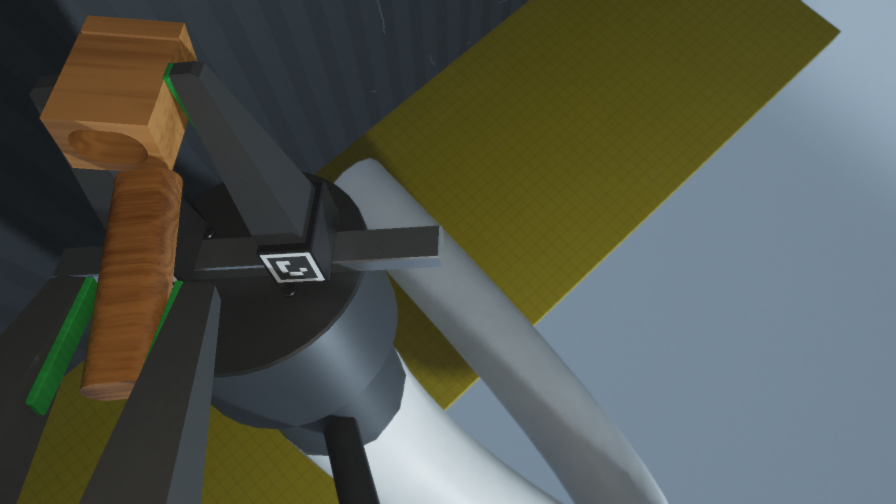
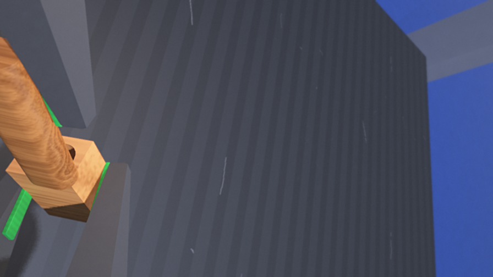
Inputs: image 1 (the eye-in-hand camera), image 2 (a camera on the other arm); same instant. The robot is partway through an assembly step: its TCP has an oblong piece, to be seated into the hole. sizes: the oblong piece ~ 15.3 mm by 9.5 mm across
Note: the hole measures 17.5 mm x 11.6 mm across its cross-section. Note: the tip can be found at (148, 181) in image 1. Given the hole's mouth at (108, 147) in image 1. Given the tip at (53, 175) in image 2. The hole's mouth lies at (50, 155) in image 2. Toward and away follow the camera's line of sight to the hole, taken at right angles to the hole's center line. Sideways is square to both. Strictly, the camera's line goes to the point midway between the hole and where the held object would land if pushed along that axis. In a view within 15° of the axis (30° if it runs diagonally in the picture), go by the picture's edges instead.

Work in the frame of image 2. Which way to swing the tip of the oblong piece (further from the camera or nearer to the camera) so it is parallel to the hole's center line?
Nearer
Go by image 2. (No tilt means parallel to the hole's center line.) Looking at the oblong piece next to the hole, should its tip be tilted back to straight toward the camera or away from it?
Its tip should be tilted back toward the camera.
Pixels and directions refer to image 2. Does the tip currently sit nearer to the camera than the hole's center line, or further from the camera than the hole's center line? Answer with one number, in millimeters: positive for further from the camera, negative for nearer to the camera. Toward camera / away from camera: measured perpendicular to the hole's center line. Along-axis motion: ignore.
-10.7
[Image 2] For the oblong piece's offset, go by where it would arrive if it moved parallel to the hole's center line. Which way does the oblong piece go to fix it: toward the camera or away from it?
Away from the camera, 10.7 mm.
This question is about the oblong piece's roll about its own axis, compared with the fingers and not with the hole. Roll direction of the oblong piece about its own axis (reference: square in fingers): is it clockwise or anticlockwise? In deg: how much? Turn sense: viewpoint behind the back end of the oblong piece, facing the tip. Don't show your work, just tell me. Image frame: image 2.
0 degrees
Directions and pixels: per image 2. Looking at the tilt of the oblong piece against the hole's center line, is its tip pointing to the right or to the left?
Left
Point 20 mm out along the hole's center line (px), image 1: (80, 219)
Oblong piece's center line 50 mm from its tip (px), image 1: (123, 377)
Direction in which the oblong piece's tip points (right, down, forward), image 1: [-0.12, -0.85, 0.51]
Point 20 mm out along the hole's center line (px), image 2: (21, 117)
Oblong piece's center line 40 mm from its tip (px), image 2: (7, 91)
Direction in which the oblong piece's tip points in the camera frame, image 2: [-0.15, 0.57, 0.81]
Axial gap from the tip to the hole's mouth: 2.7 mm
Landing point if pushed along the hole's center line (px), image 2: (57, 179)
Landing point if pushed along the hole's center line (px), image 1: (151, 172)
